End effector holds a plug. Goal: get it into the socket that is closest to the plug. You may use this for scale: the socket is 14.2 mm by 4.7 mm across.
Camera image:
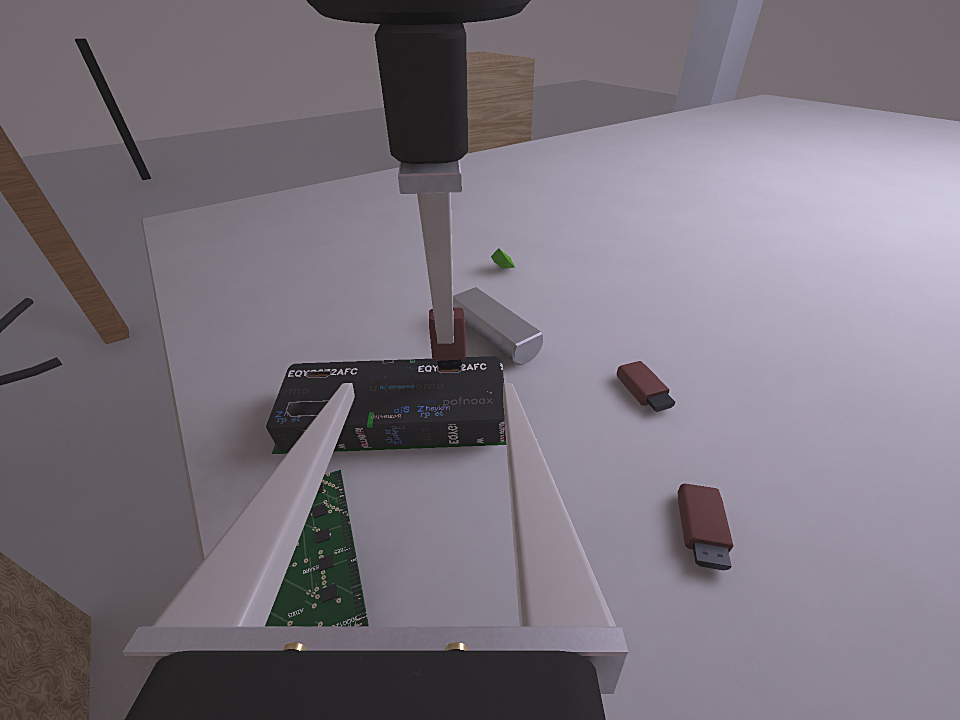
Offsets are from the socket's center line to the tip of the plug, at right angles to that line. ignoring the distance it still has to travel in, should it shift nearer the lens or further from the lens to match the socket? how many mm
further from the lens, 6 mm
